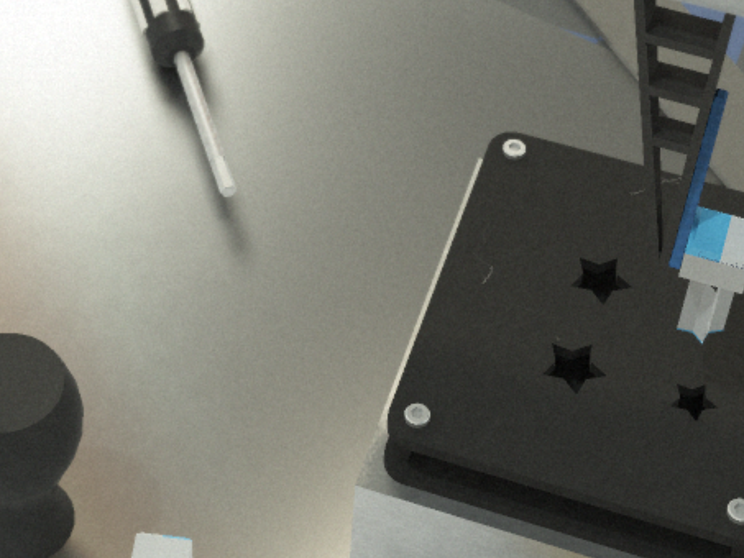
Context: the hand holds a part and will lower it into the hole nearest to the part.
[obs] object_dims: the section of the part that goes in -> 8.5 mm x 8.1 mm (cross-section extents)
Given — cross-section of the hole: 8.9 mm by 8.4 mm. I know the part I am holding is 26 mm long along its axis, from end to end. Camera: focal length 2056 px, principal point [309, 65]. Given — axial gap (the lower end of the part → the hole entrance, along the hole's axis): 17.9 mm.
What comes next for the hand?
Move the part 3 mm right and 4 mm towards the camera. Then guide it straight in.
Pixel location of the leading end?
[698, 324]
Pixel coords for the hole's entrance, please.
[693, 400]
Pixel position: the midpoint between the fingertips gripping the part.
[713, 273]
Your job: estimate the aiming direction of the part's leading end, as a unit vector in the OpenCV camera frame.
[-0.03, 0.69, 0.72]
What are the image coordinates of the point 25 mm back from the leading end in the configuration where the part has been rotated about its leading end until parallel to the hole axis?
[721, 238]
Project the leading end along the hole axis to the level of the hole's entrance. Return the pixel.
[683, 380]
